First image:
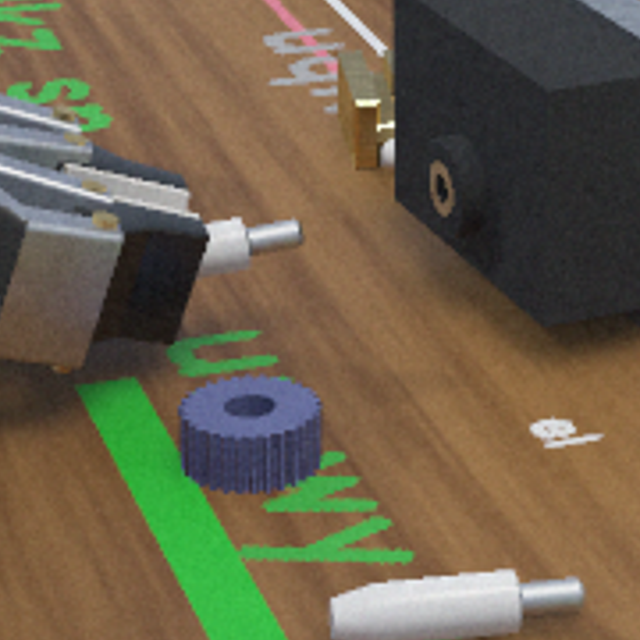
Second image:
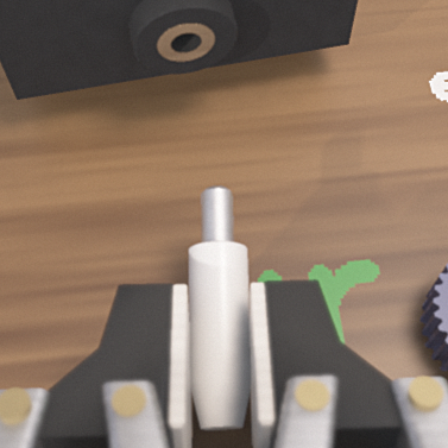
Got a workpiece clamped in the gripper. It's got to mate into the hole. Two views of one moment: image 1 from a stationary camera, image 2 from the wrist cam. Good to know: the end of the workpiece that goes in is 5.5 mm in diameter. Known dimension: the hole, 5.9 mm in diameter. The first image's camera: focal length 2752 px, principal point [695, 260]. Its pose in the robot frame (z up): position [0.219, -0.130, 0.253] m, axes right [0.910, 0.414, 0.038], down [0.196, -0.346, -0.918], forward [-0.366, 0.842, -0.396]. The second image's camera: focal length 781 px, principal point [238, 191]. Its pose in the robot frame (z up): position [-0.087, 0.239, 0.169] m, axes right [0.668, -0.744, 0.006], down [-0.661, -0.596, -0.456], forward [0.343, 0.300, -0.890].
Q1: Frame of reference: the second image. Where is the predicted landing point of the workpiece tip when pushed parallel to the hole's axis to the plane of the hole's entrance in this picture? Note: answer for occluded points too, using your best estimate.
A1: [187, 56]
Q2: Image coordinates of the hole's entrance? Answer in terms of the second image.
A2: [186, 42]
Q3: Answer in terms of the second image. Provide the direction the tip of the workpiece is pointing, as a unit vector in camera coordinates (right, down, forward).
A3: [-0.03, -0.93, 0.36]
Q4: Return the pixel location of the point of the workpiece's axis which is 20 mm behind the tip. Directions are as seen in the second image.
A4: [219, 302]
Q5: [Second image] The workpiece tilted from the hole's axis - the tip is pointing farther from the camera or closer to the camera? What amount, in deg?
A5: 5° closer
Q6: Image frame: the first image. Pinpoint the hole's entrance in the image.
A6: [441, 188]
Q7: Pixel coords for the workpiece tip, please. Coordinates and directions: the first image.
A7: [301, 232]
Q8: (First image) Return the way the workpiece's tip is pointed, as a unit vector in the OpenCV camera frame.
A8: [0.94, -0.19, 0.27]
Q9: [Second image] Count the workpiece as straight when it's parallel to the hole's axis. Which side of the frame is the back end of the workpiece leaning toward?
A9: Left
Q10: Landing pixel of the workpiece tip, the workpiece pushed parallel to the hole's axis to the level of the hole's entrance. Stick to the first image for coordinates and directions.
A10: [441, 208]
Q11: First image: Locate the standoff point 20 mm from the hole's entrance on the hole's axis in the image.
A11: [346, 204]
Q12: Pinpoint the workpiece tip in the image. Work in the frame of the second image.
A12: [216, 189]
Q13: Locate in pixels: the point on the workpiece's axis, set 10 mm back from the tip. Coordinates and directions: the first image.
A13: [249, 242]
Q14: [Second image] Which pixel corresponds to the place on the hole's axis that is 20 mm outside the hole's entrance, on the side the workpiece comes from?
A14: [206, 132]
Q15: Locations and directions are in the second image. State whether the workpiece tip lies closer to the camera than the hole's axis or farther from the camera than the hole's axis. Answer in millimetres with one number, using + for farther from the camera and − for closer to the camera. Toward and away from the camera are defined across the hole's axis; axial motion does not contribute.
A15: 4.2
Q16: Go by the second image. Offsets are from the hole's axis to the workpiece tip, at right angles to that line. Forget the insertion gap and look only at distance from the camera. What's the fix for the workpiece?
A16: Move it toward the camera.
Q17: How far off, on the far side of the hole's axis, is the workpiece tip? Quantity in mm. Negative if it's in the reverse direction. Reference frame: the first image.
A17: 1.7
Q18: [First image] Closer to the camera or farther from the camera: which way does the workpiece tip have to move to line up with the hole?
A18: Closer
